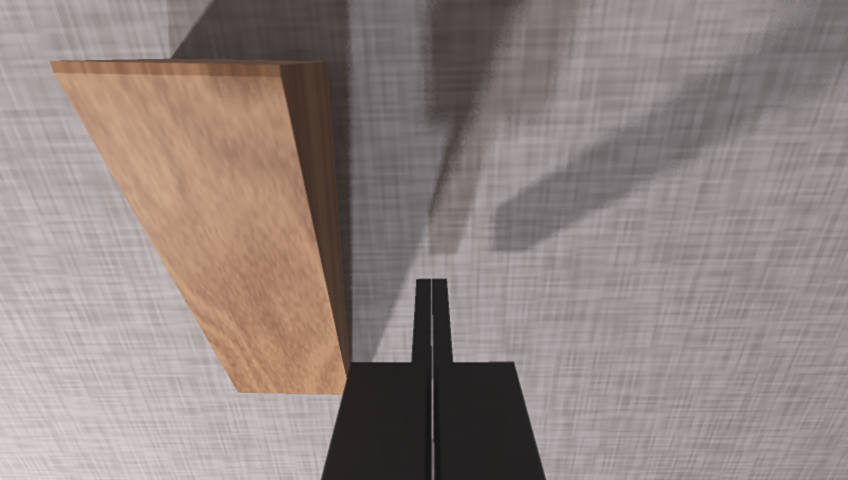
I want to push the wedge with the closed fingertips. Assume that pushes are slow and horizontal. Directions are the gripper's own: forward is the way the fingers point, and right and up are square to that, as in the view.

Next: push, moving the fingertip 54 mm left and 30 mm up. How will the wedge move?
It slides along with almost no turn.
